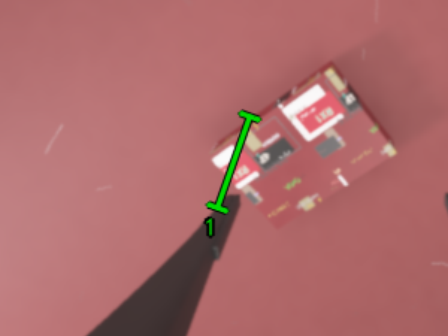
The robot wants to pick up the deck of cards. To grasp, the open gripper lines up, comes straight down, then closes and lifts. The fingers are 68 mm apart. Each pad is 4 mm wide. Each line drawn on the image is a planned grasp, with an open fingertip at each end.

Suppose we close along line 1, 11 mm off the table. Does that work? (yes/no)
no
